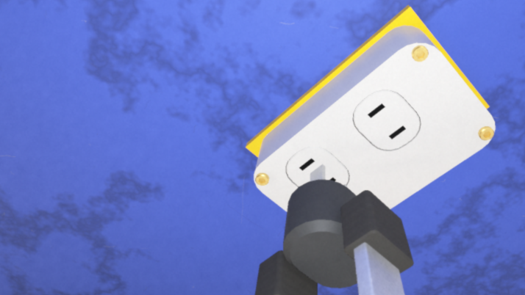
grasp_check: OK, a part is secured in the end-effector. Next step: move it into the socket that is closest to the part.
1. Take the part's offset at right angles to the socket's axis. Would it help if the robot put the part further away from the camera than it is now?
Yes

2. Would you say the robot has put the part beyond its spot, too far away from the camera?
No

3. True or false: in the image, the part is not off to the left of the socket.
True
